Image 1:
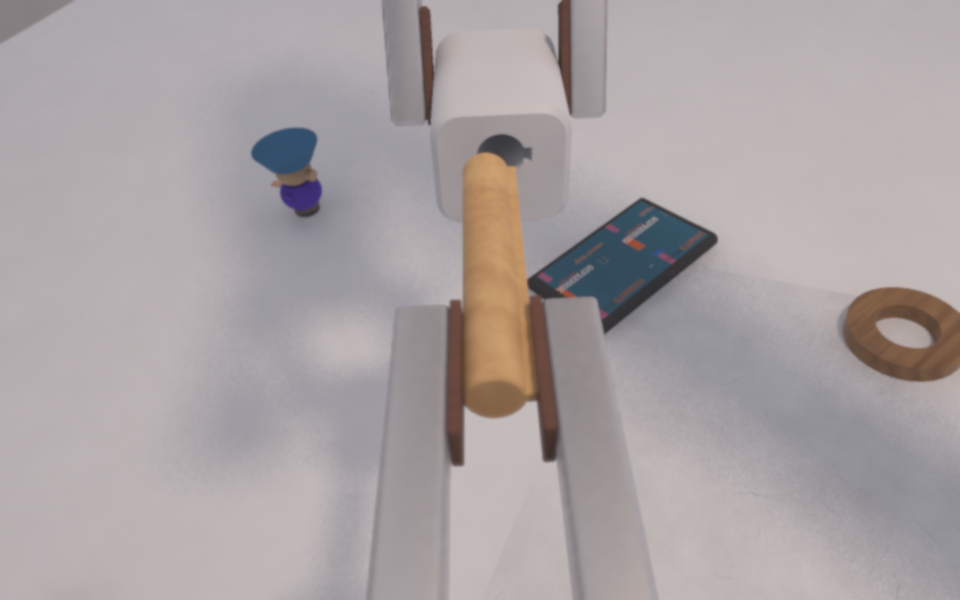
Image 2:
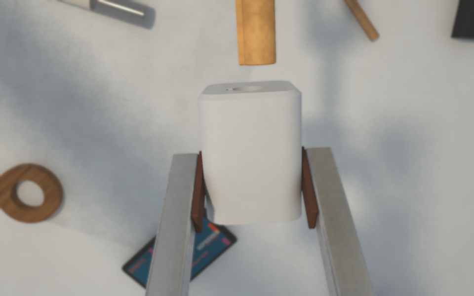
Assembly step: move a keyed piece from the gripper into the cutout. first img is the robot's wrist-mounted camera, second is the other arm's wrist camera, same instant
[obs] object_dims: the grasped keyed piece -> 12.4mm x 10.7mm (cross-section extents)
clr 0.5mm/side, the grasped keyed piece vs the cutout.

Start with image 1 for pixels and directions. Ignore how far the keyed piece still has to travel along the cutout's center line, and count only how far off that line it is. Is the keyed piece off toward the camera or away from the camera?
toward the camera
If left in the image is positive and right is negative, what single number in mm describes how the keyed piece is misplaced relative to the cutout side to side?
+4.0 mm
